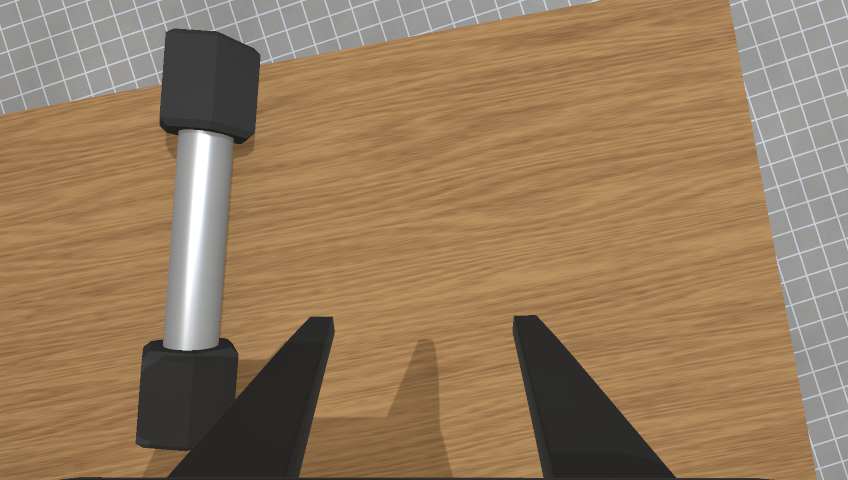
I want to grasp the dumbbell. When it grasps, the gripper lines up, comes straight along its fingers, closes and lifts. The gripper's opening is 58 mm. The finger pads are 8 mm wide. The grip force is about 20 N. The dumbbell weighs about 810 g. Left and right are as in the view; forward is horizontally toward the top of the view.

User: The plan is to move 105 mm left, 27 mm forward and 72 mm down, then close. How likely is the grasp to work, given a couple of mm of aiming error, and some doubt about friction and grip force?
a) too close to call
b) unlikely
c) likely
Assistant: c

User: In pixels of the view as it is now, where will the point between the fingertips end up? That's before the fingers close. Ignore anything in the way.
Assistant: [207, 240]

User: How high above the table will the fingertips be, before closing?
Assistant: 20 mm

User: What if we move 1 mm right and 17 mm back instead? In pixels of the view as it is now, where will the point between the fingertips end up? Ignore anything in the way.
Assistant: [424, 375]

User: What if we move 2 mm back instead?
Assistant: [423, 330]
